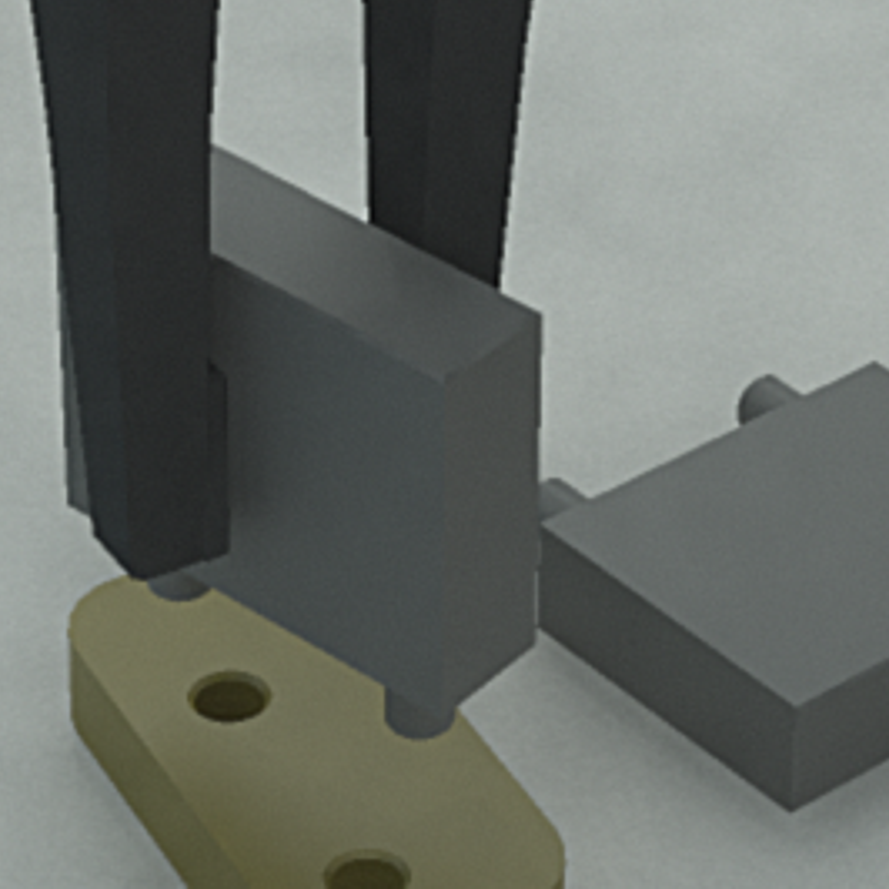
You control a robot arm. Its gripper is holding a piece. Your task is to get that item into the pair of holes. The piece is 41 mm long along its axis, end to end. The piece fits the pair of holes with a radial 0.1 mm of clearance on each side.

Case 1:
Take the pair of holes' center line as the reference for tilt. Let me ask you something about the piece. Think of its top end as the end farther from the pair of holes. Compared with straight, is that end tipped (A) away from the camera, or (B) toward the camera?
B
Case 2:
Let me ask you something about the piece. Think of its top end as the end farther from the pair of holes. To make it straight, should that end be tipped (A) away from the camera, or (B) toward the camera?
A
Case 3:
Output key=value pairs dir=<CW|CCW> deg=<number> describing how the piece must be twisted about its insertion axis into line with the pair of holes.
dir=CW deg=23
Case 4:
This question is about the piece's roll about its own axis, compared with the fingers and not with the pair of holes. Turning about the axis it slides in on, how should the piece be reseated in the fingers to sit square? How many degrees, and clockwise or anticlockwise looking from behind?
19 degrees clockwise
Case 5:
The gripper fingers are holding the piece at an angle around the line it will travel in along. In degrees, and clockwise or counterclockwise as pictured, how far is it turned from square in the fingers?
19 degrees, counterclockwise
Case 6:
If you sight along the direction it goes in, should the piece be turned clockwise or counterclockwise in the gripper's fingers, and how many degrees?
Clockwise, 19 degrees
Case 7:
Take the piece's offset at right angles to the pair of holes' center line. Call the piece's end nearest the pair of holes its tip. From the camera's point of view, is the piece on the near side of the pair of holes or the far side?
The far side.
